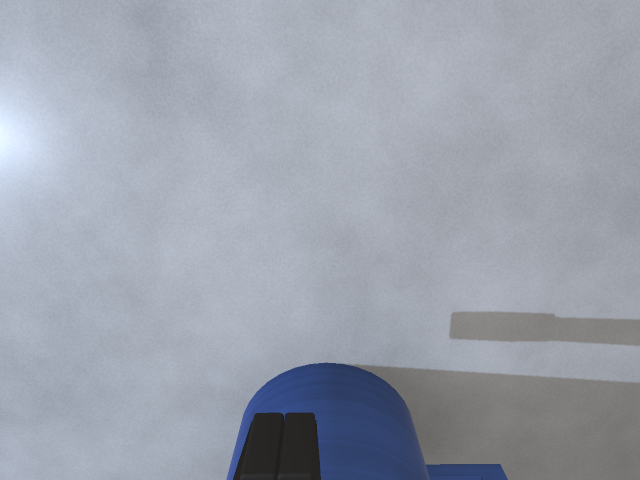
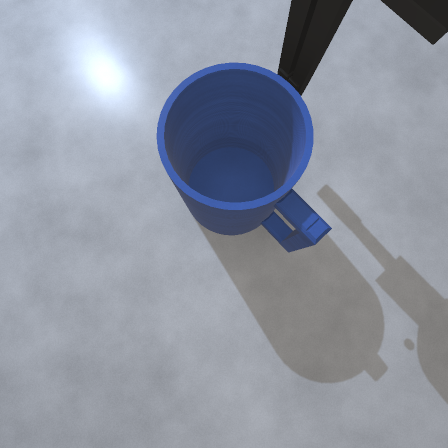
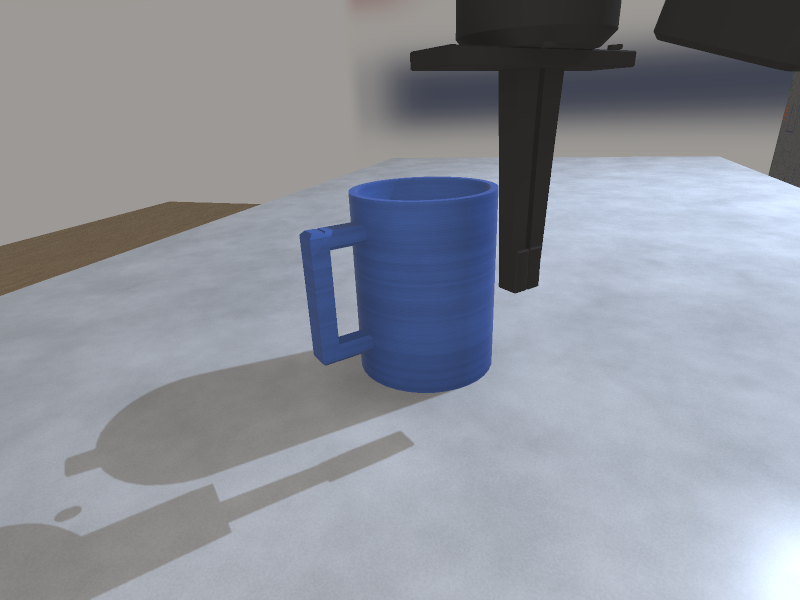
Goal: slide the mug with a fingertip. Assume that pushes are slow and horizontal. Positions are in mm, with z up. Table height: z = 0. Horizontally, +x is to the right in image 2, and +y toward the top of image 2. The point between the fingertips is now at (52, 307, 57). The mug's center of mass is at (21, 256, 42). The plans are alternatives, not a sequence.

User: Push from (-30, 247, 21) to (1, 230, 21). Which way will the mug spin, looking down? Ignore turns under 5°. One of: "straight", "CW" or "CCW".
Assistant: CCW

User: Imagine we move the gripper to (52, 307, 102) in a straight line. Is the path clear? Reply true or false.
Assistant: true

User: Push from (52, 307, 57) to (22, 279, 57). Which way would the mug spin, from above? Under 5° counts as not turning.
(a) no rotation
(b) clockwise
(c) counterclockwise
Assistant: c

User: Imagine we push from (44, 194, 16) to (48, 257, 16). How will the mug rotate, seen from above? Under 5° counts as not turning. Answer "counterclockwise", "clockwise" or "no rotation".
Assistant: counterclockwise

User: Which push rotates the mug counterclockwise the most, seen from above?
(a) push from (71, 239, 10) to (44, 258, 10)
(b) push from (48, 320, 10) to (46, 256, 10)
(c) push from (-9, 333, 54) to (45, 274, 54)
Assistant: (a)

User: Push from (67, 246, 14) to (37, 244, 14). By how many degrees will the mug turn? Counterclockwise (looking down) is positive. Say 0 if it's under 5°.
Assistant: -11

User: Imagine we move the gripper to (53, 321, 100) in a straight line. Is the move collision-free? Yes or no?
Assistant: Yes
